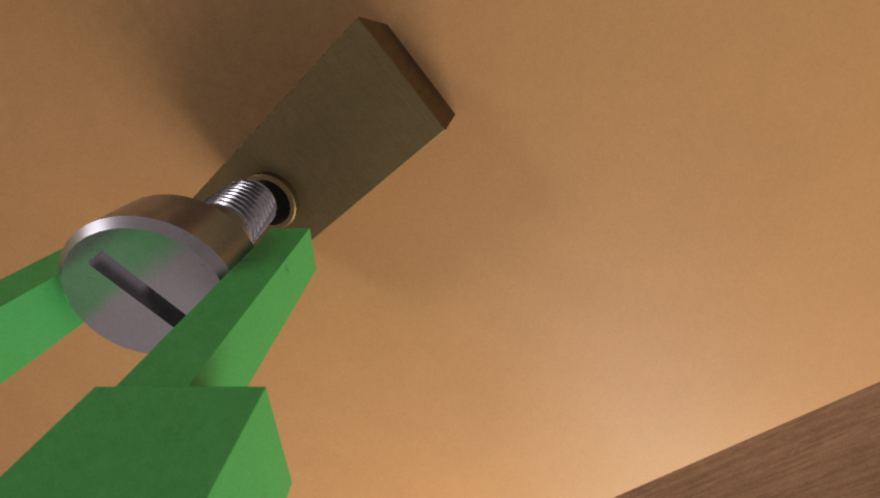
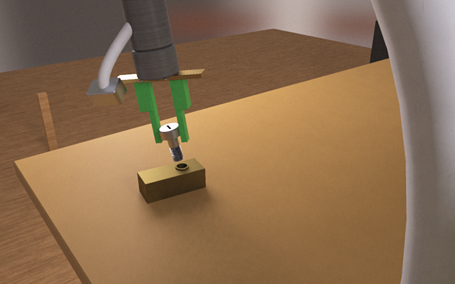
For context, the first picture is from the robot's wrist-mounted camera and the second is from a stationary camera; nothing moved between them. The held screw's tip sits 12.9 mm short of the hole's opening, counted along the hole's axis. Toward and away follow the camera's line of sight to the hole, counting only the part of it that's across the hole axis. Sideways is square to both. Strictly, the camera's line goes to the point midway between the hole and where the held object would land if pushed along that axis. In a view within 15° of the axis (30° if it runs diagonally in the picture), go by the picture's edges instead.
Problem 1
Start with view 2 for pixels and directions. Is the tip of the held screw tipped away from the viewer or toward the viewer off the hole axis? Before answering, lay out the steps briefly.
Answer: If it were straight, the held screw would be seen about 62° from end-on
It's seen about 66° from end-on
Its tail end leans 66 - 62 = 4° away from the viewer, so its tip points toward the viewer
Final answer: toward
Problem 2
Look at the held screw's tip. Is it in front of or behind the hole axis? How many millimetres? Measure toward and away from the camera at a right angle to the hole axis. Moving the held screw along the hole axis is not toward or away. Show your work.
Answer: View 2: tip at (178, 159), hole at (181, 165)
View 1: tip at (250, 203), hole at (267, 202)
Let g be the gap along the axis, d the offset away from view 2's camera, and s the offset to the right in view 2
s ≈ -4.2 mm
In view 2 it looks 9.6 mm out along the axis: 0.88 g + 0.48 d = 9.6
In view 1 it looks -2.6 mm across the axis (down is positive): 0.98 d - 0.22 s = -2.6
Solving: g = 12.9 mm, d = -3.6 mm
Final answer: 3.6 mm in front
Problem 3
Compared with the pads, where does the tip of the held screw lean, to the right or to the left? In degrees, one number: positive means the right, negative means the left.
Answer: 5
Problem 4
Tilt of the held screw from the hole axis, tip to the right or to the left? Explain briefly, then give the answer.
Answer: Tip at (178, 159)
50 mm back along its center line: (169, 128)
If it were straight, that would be at (176, 128)
The difference has a component of 7.3 px to the left
At about 0.72 px/mm, that's 7.3 / 0.72 = 10.1 mm
Its tail end leans asin(10.1 / 50) = 12° that way, so its tip points to the right
Final answer: right
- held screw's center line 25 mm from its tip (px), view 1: (214, 236)
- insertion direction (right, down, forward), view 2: [0.01, 0.90, 0.43]
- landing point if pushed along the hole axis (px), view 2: (179, 167)
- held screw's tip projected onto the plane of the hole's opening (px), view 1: (272, 189)
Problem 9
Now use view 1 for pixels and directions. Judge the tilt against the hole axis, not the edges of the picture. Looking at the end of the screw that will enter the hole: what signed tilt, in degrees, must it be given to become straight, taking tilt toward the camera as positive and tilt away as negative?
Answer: 11°
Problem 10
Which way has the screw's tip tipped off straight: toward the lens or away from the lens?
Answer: Away from the lens, by 11°.
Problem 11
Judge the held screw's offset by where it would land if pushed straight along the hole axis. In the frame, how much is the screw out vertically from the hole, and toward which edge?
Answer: 2.7 mm, toward the top edge
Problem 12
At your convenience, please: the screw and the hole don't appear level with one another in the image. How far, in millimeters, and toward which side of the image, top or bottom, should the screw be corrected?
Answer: Toward the bottom, 2.7 mm
